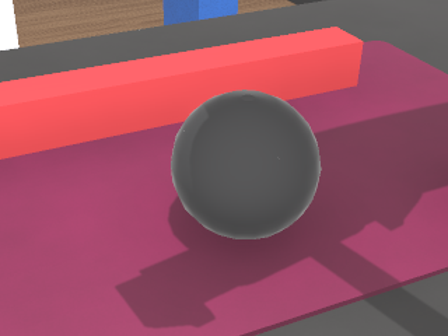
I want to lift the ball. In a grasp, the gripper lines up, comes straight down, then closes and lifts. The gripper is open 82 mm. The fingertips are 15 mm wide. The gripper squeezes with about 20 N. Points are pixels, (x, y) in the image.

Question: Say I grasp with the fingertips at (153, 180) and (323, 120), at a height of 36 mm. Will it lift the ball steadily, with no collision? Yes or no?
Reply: Yes
